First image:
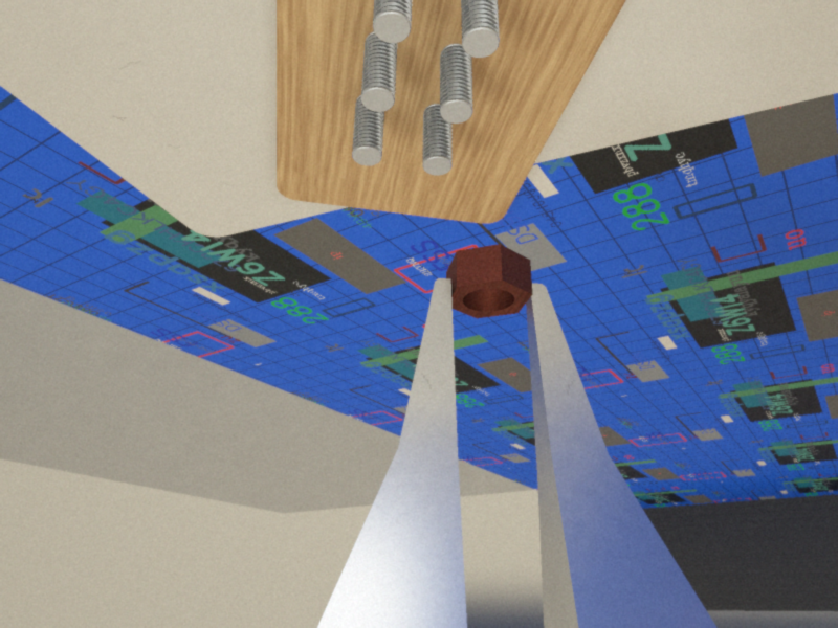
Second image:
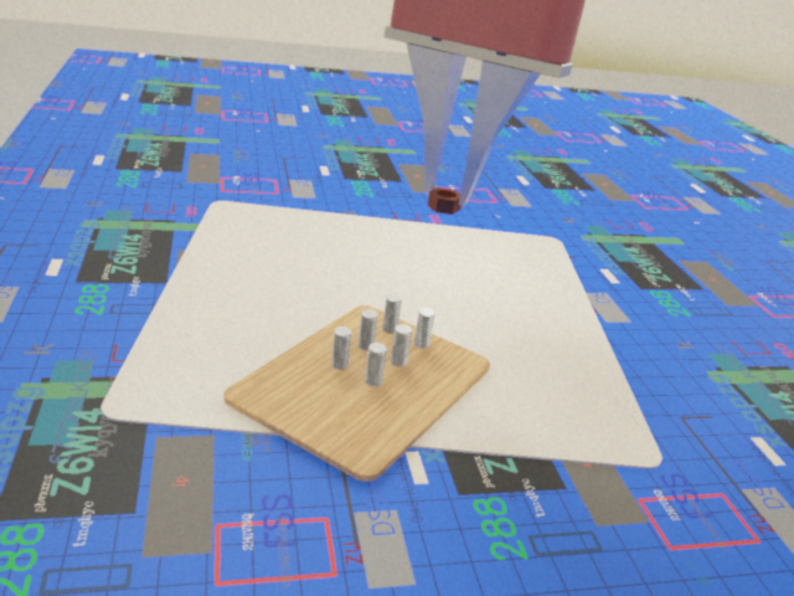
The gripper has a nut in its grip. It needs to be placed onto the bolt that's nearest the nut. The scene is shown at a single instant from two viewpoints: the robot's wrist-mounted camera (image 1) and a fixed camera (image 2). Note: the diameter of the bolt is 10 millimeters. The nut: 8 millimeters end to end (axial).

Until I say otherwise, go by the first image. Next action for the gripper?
It's lined up and straight, so push it straight on.
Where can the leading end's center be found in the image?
[487, 265]
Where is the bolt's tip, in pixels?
[480, 43]
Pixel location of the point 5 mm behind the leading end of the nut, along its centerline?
[488, 285]
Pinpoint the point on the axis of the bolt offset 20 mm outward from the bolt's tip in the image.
[482, 103]
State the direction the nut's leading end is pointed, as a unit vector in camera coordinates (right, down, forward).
[0.01, -0.90, 0.43]
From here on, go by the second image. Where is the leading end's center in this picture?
[443, 208]
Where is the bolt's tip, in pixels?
[426, 311]
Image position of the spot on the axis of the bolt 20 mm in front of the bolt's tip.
[431, 281]
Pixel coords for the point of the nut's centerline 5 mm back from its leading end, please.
[445, 199]
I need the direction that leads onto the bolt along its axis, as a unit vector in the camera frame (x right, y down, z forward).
[-0.12, 0.86, 0.49]
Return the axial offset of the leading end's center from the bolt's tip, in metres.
0.0655 m
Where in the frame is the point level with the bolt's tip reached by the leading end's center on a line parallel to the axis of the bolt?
[426, 311]
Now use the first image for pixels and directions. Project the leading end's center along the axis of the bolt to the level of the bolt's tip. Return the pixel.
[479, 43]
